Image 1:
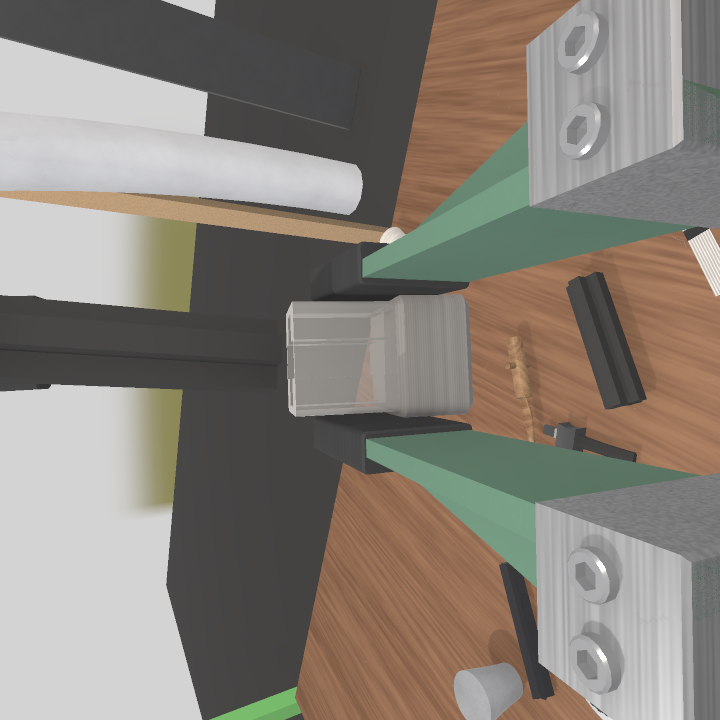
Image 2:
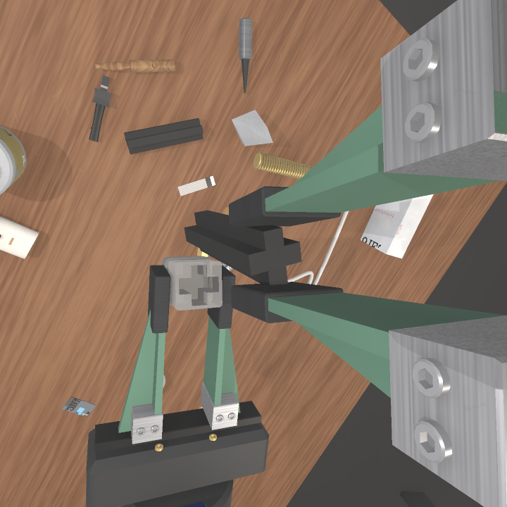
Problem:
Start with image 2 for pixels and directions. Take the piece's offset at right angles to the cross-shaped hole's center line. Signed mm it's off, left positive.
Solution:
-2.1 mm

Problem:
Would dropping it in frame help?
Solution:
Yes

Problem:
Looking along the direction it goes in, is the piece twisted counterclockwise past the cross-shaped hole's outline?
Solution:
Yes.

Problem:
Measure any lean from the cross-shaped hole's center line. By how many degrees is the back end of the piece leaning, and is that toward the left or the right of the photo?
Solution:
5°, toward the right.

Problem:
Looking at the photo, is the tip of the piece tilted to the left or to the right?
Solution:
To the left.

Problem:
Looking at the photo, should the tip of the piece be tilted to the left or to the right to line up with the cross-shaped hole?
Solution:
To the right.

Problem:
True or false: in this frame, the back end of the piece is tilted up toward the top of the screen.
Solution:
False

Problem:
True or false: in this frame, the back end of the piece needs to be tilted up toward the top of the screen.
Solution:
True

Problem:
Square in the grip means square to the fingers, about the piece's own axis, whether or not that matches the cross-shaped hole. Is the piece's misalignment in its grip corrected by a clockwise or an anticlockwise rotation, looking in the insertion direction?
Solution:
Clockwise

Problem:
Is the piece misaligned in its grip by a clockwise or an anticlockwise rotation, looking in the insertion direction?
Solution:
Anticlockwise

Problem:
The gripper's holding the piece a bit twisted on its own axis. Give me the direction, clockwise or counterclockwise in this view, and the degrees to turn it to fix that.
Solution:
Clockwise, 12°
